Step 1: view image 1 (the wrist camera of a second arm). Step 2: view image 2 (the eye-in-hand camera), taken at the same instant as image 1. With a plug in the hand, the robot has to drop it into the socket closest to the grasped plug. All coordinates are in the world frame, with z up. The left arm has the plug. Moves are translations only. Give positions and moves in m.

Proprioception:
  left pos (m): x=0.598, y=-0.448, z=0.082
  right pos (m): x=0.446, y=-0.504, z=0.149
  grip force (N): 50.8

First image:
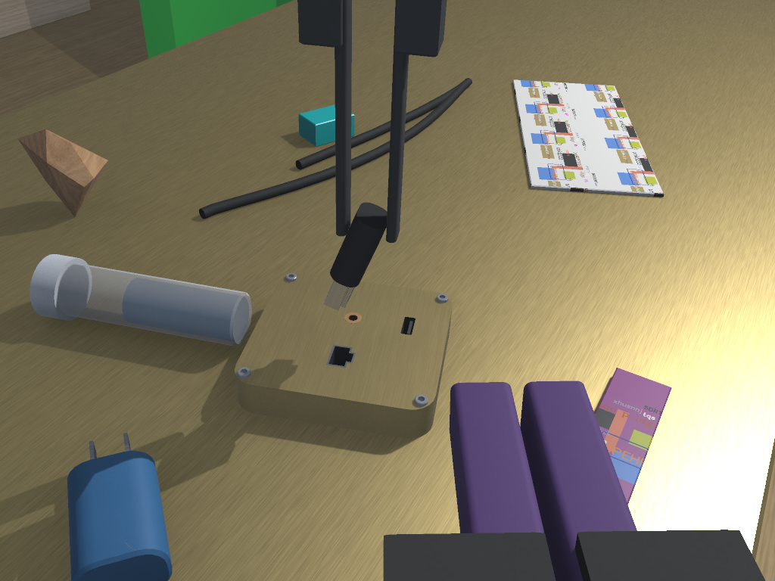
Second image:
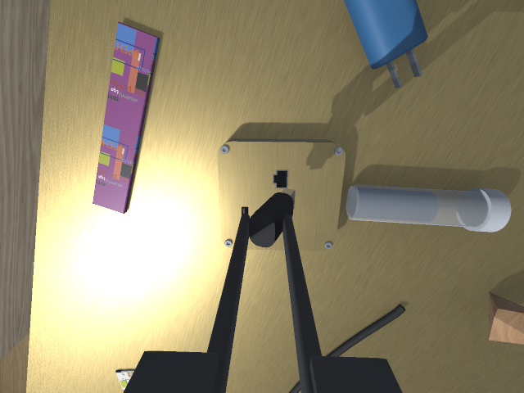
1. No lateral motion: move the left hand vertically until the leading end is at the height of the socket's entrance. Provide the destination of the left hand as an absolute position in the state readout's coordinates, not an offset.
x=0.598, y=-0.448, z=0.054
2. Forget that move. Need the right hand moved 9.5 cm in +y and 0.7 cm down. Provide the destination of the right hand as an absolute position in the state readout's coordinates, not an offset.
x=0.446, y=-0.409, z=0.142
